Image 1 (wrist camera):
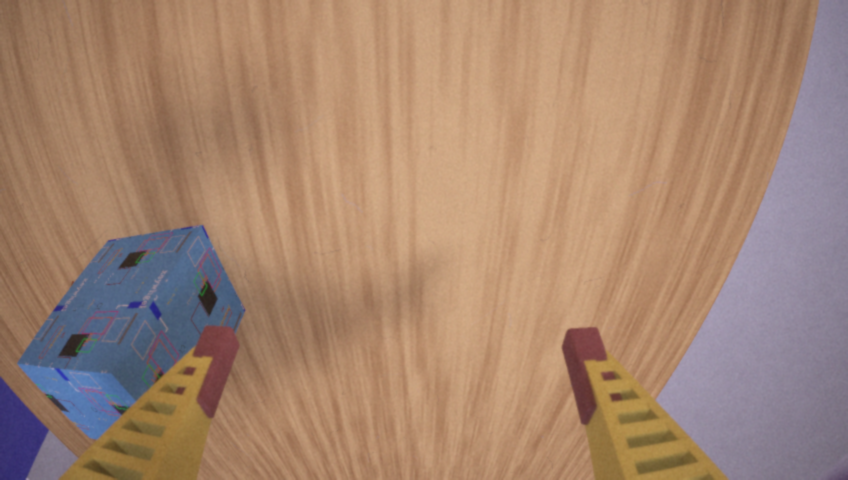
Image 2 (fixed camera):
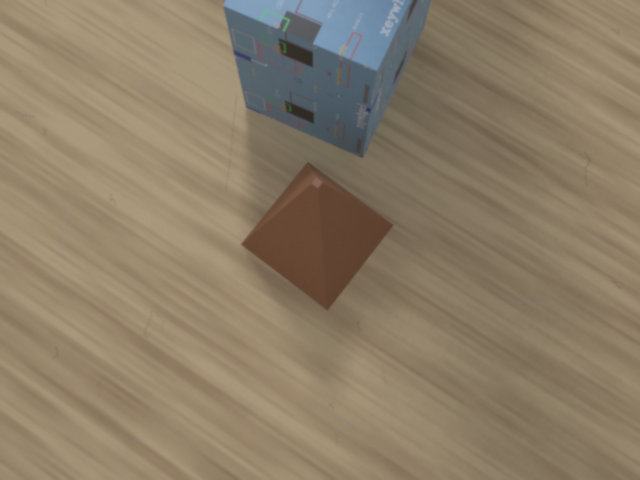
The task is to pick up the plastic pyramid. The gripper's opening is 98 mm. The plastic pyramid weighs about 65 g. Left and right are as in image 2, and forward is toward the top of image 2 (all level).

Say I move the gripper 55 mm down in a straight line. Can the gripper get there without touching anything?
Yes
